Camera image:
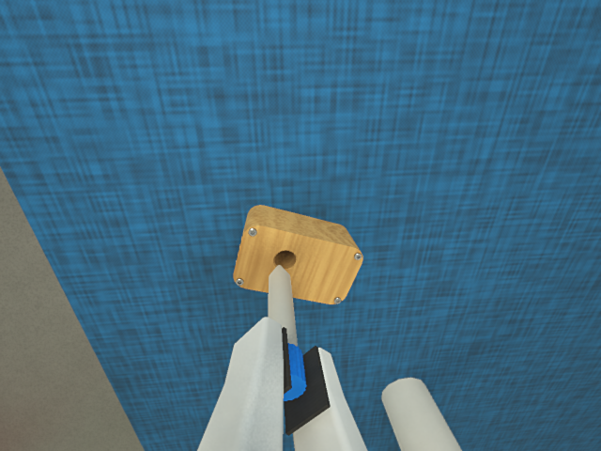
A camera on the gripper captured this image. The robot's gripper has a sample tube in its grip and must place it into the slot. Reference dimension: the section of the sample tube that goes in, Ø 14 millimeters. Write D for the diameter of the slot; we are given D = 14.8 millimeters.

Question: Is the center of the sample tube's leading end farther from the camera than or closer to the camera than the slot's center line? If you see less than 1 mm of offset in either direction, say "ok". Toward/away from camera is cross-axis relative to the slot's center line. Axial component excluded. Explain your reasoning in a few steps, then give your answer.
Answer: Tip at (279, 267), slot at (285, 260)
Gap along the axis ≈ 1.5 mm
Pushed straight in, it lands at (279, 265)
Its miss has a component of 4.7 px farther from the camera
Scale that way ≈ 1.24 px/mm
Offset = 4.7 / 1.24 = 3.8 mm
So: Farther
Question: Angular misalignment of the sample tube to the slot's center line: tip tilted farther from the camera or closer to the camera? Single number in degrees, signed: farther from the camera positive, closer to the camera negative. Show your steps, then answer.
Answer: Tip at (279, 267)
50 mm back along its center line: (281, 325)
If it were straight, that would be at (282, 323)
The difference has a component of 1.8 px farther from the camera
At about 1.48 px/mm, that's 1.8 / 1.48 = 1.2 mm
Its tail end leans asin(1.2 / 50) = 1° that way, so its tip points closer to the camera
So: -1
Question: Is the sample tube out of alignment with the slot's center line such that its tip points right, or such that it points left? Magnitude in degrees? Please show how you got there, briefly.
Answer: Tip at (279, 267)
50 mm back along its center line: (281, 325)
If it were straight, that would be at (282, 323)
The difference has a component of 0.8 px left
At about 1.99 px/mm, that's 0.8 / 1.99 = 0.4 mm
Its tail end leans asin(0.4 / 50) = 0° that way
So: 0°
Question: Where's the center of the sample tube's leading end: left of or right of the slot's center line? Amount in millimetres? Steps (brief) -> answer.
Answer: Tip at (279, 267), slot at (285, 260)
Gap along the axis ≈ 1.5 mm
Pushed straight in, it lands at (279, 265)
Its miss has a component of 6.7 px left
Scale that way ≈ 1.46 px/mm
Offset = 6.7 / 1.46 = 4.6 mm
So: 4.6 mm left
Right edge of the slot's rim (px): (296, 259)
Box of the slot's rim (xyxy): [274, 251, 296, 269]
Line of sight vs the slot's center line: 33°
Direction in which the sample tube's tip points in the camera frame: [-0.07, -0.44, 0.90]
